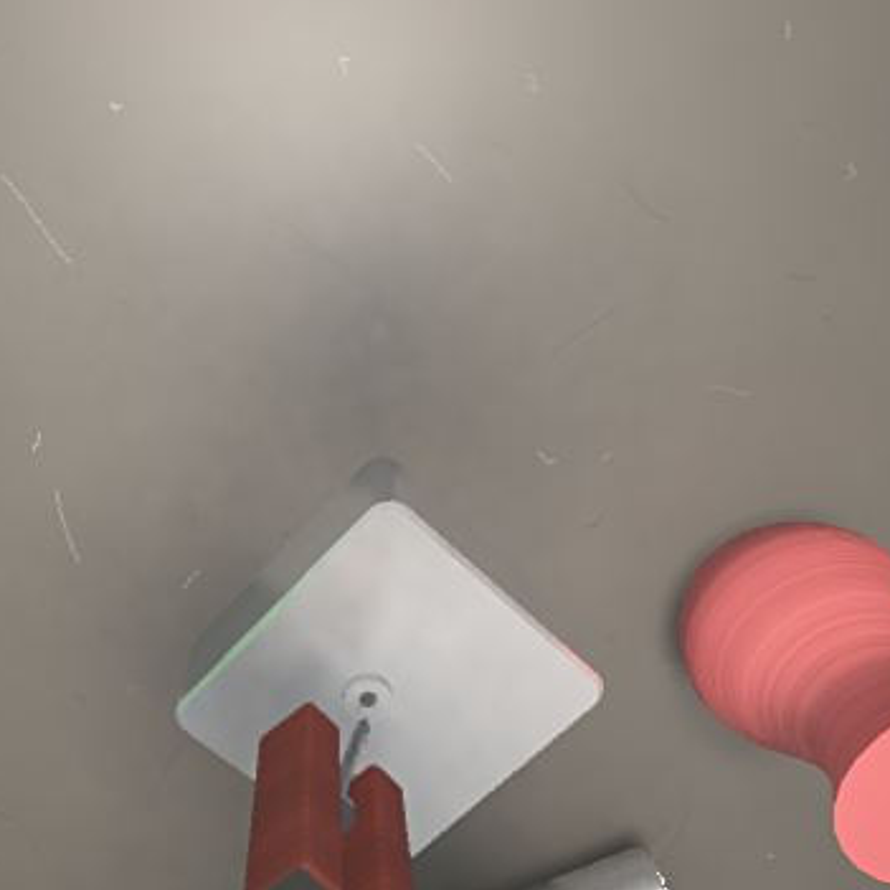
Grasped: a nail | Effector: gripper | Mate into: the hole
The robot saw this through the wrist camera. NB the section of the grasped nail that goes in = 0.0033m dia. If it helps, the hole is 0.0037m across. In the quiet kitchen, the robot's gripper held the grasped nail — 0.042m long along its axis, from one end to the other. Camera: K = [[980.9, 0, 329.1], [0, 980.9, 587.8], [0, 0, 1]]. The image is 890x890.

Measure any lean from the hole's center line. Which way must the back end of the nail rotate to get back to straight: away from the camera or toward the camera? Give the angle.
Away from the camera, 11°
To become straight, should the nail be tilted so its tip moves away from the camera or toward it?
It should be tilted so its tip moves toward the camera.
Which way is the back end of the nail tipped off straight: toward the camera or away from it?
The back end is tipped toward the camera.
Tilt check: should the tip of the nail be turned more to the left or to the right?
left
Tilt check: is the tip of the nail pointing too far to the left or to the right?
right
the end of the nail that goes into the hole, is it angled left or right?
right
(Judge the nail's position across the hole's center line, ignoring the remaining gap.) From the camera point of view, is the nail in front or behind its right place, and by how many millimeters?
In front, 0.9 mm
